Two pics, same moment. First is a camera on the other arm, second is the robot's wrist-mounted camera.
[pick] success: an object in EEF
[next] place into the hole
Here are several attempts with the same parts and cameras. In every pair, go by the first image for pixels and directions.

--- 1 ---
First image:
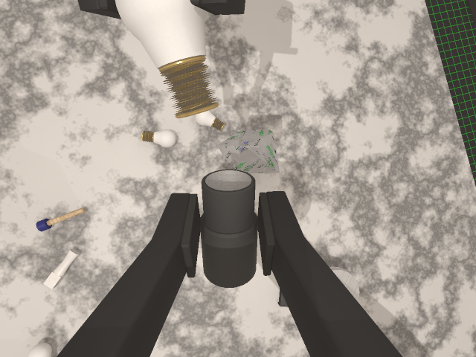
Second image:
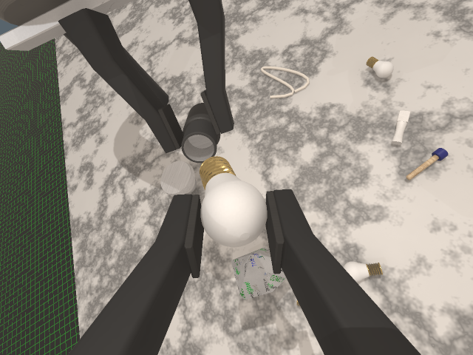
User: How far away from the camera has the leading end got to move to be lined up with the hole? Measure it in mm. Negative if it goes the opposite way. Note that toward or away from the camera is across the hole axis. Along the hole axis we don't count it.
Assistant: -2.1
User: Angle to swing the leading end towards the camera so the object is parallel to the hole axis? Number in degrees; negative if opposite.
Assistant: -6.1
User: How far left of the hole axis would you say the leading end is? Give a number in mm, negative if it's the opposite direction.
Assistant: 8.7
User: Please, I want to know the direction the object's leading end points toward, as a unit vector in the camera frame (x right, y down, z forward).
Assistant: [0.26, 0.90, 0.35]
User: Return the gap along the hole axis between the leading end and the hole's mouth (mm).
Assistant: 21.9

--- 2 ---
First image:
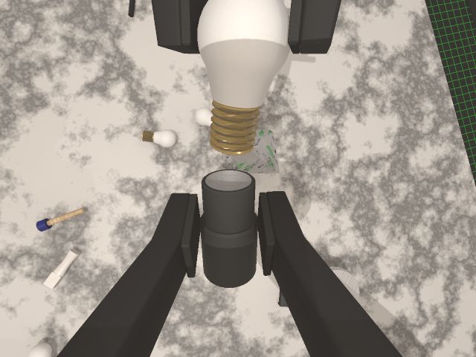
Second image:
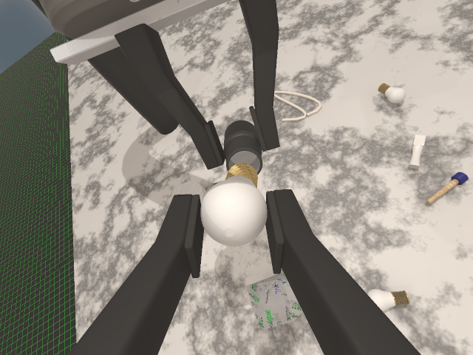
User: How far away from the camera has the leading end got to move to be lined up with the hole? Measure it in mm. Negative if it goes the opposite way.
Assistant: 1.2
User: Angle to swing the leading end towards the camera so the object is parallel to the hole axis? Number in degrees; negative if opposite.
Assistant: 7.4
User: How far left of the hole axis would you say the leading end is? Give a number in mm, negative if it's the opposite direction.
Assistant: -1.1
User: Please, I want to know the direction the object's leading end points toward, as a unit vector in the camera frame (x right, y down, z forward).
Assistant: [-0.12, 0.83, 0.54]
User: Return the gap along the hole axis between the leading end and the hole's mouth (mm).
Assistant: 12.3
